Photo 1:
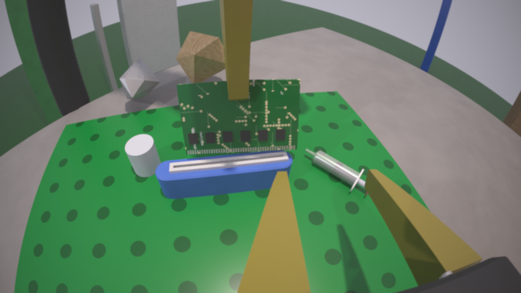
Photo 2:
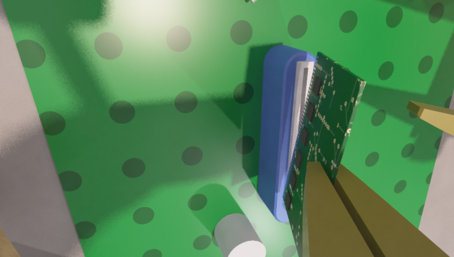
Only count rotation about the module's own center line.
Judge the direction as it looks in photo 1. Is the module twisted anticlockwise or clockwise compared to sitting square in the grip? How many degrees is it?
Clockwise, 7 deg
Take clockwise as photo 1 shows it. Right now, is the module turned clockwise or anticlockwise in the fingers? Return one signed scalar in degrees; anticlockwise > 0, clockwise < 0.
-7
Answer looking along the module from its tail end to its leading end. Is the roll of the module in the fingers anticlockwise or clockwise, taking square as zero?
Clockwise
